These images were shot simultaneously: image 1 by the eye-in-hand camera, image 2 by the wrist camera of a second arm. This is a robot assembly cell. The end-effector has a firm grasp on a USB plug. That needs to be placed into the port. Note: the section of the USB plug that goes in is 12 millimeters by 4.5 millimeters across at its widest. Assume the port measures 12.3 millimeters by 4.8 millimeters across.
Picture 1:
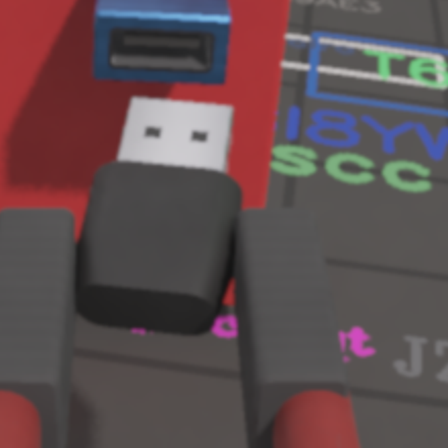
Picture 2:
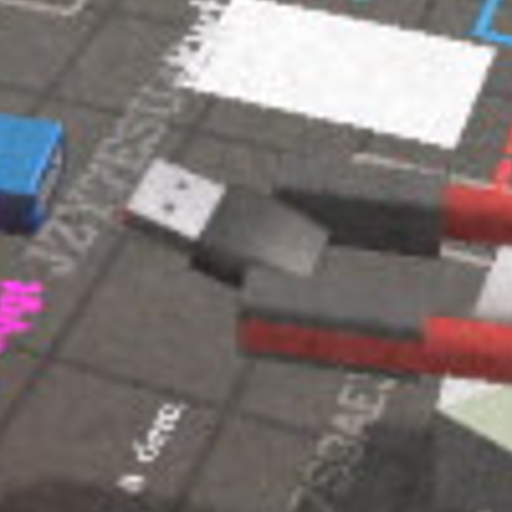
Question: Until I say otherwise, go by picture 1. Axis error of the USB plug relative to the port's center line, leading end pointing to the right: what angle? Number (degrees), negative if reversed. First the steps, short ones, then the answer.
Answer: Leading end at [182, 114]
20 mm back along its center line: [158, 241]
If it were straight, that would be at [187, 206]
The difference has a component of 30.7 px to the left
At about 9.5 px/mm, that's 30.7 / 9.5 = 3.2 mm
Its rear end leans asin(3.2 / 20) = 9° that way, so its leading end points to the right
=> 9
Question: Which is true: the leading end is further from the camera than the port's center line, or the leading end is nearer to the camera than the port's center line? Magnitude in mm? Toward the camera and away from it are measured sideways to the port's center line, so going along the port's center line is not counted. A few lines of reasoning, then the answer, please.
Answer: Picture 1: leading end at [182, 114], port at [161, 50]
Picture 2: leading end at [138, 190], port at [50, 180]
Let g be the gap along the axis, d the offset away from picture 1's camera, and s the offset to the right in picture 1
s ≈ 2.3 mm
In picture 1 it looks 7.7 mm out along the axis: 0.43 g + 0.9 d - 0.02 s = 7.7
In picture 2 it looks 13.8 mm out along the axis: 0.96 g + 0.2 d + 0.18 s = 13.8
Solving: g = 13.5 mm, d = 2.2 mm
=> 2.2 mm further
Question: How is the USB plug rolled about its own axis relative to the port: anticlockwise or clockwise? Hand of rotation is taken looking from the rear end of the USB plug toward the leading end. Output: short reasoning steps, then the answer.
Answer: Across its leading end, its midline runs from [132, 110] to [233, 119]
Matched to the port, that would run from [132, 108] to [232, 121]
So it's rolled about 3° anticlockwise
=> anticlockwise
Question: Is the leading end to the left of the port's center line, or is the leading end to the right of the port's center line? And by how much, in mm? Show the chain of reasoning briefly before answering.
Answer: Leading end at [182, 114], port at [161, 50]
Gap along the axis ≈ 13.4 mm
Pushed straight in, it lands at [179, 65]
Its miss has a component of 17.8 px to the right
Scale that way ≈ 7.84 px/mm
Offset = 17.8 / 7.84 = 2.3 mm
=> 2.3 mm right
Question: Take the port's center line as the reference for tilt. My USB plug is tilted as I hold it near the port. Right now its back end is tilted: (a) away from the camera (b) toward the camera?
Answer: a
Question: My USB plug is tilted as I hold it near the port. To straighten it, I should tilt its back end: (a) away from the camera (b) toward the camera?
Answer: b
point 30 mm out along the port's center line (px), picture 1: [164, 171]
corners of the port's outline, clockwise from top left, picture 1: [113, 30], [211, 35], [208, 69], [112, 64]
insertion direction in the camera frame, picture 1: [0.00, -0.59, 0.81]
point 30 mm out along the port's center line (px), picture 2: [241, 205]
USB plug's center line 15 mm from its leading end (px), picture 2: [227, 230]
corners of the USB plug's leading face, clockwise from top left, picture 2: [156, 156], [151, 175], [120, 225], [126, 206]
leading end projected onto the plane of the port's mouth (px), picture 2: [55, 179]
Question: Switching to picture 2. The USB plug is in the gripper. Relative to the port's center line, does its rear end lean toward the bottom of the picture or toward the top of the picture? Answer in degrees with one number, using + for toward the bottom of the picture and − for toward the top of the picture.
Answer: 16
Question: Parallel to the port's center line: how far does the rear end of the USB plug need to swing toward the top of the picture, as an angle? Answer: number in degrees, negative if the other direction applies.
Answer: 16
